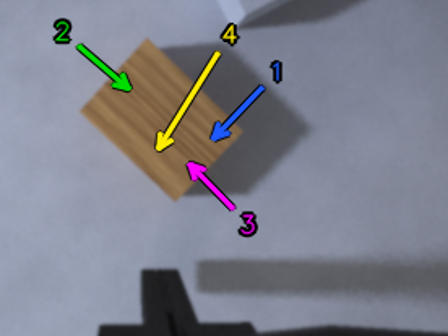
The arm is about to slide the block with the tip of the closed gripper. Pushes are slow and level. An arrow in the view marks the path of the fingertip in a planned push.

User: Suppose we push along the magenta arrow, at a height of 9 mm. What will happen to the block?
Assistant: It slides along with almost no turn.
